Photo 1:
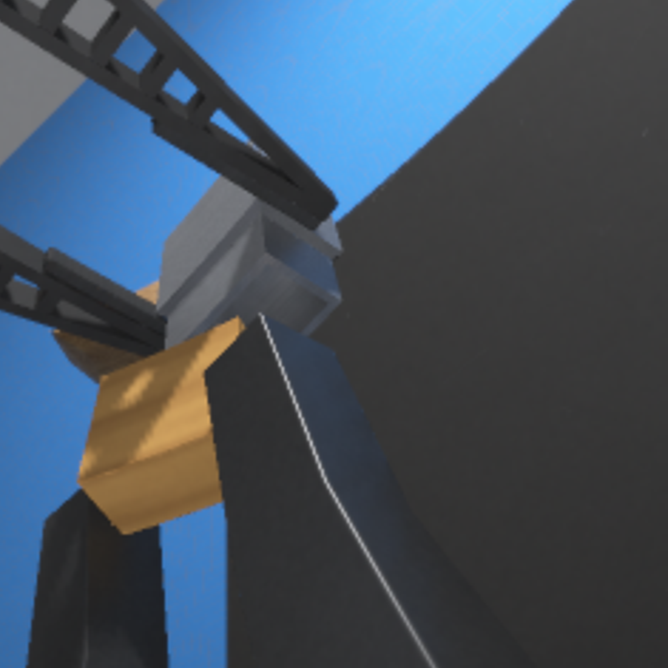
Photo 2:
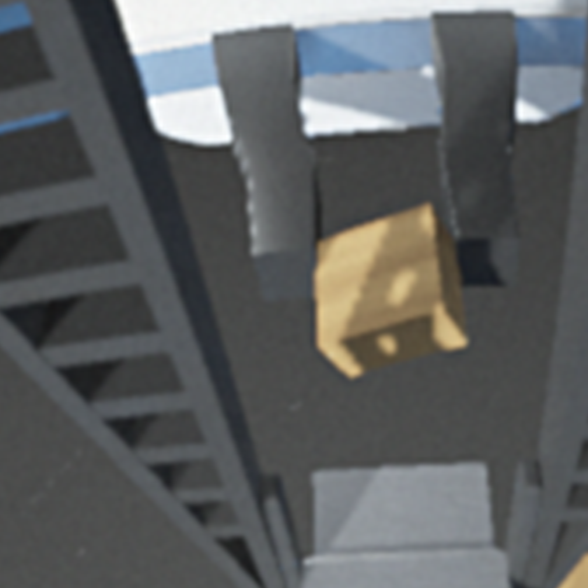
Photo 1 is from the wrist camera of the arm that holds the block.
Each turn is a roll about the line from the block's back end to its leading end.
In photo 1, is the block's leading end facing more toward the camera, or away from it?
away
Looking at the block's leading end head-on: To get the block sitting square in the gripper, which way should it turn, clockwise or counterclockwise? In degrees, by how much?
23.1° clockwise
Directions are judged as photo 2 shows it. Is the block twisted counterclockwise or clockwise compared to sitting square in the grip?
counterclockwise
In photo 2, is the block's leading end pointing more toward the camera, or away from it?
toward
